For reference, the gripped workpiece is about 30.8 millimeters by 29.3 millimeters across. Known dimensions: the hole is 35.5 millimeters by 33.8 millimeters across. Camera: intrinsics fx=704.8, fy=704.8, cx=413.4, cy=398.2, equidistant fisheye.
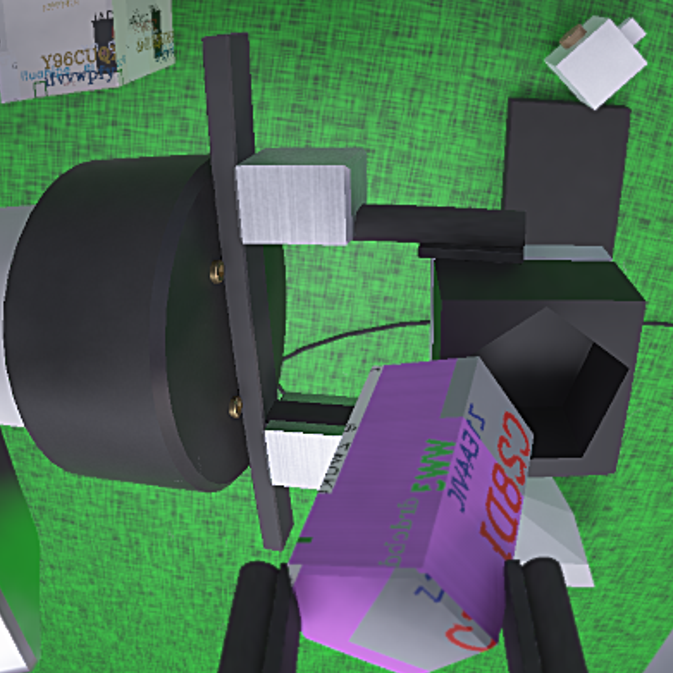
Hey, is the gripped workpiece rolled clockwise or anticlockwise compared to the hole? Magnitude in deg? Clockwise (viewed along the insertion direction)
Clockwise, 20 degrees

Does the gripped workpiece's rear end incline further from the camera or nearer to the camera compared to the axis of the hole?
Further

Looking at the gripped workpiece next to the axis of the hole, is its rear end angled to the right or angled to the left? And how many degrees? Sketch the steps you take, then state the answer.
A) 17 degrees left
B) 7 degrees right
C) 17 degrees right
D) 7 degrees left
Leading end at x=445, y=415
30 mm back along its center line: x=405, y=548
If it were straight, that would be at x=460, y=528
The difference has a component of 60.4 px to the left
At about 6.72 px/mm, that's 60.4 / 6.72 = 9.0 mm
Its rear end leans asin(9.0 / 30) = 17° that way, so its leading end points to the right
Answer: A

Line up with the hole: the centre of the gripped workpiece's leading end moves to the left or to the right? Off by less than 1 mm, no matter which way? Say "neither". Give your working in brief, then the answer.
Leading end at x=445, y=415, hole at x=537, y=395
Gap along the axis ≈ 7.6 mm
Pushed straight in, it lands at x=441, y=393
Its miss has a component of 92.6 px to the left
Scale that way ≈ 5.26 px/mm
Offset = 92.6 / 5.26 = 17.6 mm
Answer: Right

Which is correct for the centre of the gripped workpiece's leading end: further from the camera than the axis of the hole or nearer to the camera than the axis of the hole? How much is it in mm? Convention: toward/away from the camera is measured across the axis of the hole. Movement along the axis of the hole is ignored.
Nearer, 5.7 mm

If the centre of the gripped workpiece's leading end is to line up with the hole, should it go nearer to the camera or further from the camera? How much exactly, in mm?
Further, 5.7 mm

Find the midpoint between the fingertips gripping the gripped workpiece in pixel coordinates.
x=400, y=586

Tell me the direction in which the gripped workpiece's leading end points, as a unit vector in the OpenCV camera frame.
[0.23, -0.65, 0.73]
